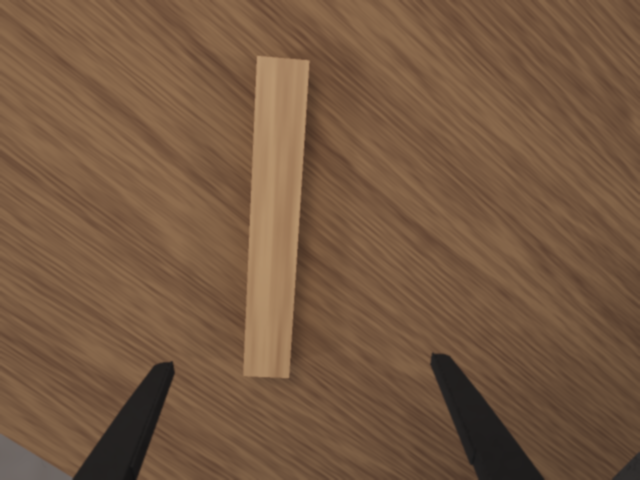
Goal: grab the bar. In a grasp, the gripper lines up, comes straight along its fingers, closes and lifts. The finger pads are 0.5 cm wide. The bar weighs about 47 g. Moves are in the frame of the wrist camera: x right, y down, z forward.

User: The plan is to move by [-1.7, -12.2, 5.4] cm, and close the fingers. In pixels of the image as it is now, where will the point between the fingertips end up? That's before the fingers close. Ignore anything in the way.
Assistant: [269, 46]

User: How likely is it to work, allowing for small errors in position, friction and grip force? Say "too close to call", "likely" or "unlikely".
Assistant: unlikely

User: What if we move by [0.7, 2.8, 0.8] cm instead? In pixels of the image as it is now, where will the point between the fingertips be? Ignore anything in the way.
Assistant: [326, 440]

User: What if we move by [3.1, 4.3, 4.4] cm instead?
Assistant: [383, 437]
